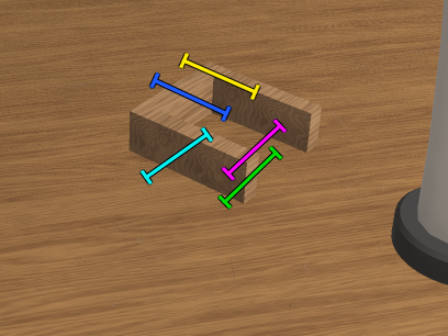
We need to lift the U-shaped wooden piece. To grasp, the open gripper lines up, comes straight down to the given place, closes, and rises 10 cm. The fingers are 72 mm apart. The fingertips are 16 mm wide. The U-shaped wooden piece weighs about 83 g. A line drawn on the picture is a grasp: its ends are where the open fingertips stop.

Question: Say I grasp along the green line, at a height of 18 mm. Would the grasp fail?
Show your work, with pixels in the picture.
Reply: Open fingertips: (224, 201) and (275, 152)
Way in: clear.
The fingers overlap it by 16 mm from their tips.
Width at the pads: 14 mm
Once gripped, the pads press on it head-on.
Weight: about 83 g
Center of mass: (213, 122), 72 mm horizontally from the middle of where it's gripped
The pads can hold that.
Answer: No
